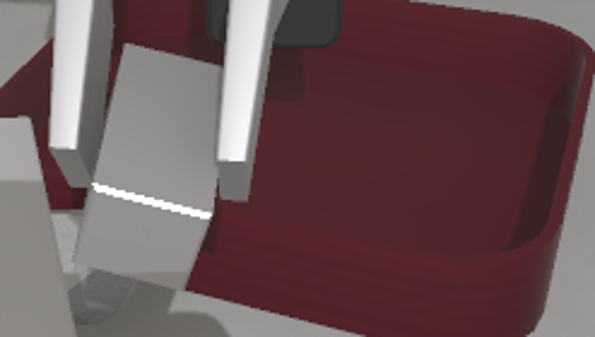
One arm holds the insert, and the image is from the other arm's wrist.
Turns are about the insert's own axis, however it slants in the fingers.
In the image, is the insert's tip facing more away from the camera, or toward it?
toward

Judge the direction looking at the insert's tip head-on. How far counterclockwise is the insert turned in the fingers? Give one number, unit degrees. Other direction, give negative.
-14

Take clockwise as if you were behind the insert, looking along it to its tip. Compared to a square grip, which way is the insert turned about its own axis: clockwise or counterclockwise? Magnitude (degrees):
14° counterclockwise
